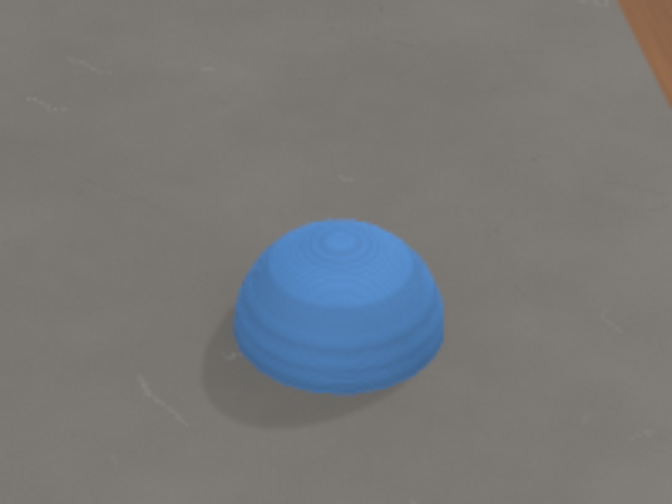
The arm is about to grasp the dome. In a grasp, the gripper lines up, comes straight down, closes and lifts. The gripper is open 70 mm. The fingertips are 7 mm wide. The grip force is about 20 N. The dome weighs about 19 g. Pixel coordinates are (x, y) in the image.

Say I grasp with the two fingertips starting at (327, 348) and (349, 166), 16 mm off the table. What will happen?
It slips out of the fingers as they lift.
